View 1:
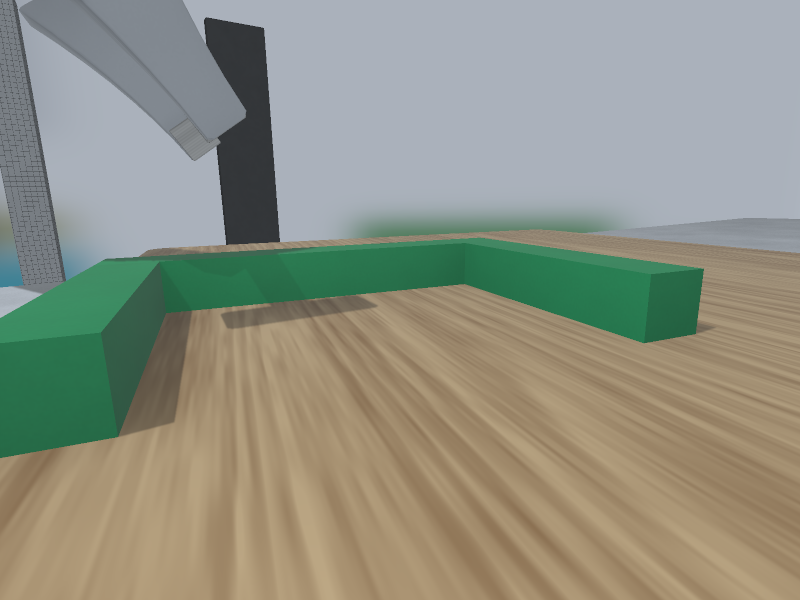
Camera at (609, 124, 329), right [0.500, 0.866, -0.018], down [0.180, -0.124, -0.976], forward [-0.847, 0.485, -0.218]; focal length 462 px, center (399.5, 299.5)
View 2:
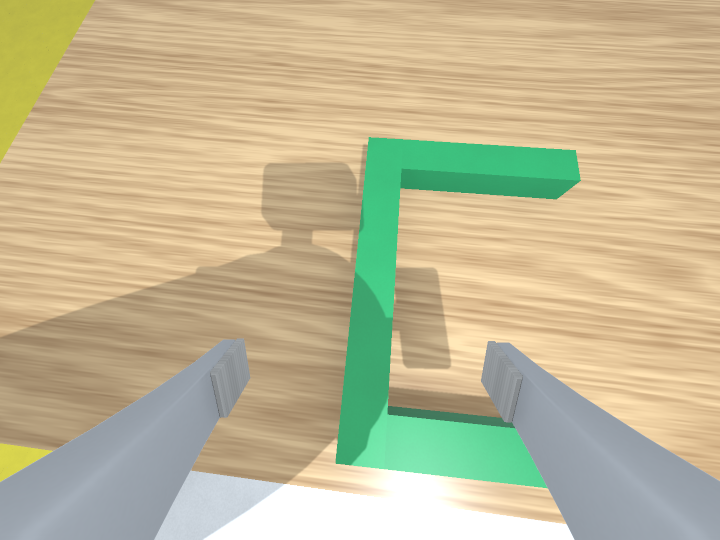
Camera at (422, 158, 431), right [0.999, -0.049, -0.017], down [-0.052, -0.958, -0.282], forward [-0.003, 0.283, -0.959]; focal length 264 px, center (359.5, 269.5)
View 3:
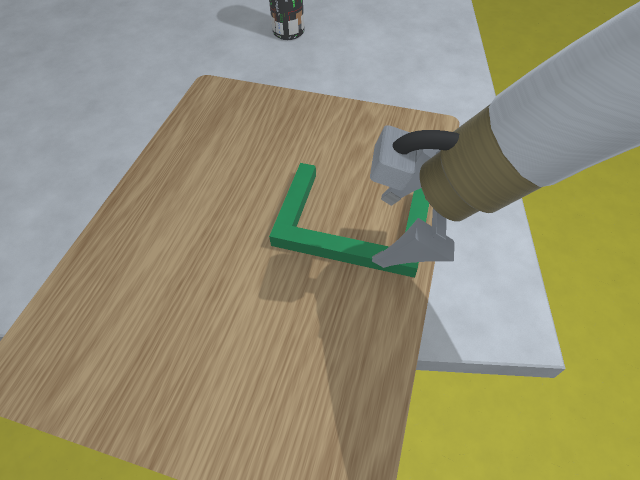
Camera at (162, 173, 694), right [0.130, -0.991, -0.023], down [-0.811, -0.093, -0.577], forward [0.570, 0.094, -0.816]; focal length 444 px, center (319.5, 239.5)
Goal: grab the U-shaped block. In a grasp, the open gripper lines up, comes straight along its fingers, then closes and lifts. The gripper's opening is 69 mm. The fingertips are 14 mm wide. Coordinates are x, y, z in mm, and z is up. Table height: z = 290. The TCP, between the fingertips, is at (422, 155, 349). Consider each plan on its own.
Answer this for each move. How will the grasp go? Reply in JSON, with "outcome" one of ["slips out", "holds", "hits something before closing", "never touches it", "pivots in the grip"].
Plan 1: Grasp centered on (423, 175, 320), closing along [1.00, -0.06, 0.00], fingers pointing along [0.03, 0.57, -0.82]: {"outcome": "never touches it"}
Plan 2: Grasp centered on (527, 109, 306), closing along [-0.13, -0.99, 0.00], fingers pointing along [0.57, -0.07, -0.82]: {"outcome": "holds"}
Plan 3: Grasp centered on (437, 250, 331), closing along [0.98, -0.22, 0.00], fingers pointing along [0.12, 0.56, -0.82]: {"outcome": "never touches it"}
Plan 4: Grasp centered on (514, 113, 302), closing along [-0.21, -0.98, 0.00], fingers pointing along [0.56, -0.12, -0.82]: {"outcome": "holds"}
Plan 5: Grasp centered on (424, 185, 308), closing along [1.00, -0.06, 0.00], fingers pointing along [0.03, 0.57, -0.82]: {"outcome": "holds"}
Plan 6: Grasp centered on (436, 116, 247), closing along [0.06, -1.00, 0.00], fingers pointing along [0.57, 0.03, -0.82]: {"outcome": "hits something before closing"}
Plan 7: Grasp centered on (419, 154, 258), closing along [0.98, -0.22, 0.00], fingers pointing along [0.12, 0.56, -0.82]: {"outcome": "hits something before closing"}
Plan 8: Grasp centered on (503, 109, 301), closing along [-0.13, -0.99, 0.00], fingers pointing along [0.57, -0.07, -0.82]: {"outcome": "holds"}
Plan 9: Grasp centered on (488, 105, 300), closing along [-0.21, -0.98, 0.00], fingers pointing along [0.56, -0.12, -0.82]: {"outcome": "holds"}
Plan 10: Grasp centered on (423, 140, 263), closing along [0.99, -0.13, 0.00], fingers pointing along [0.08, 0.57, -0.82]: {"outcome": "hits something before closing"}
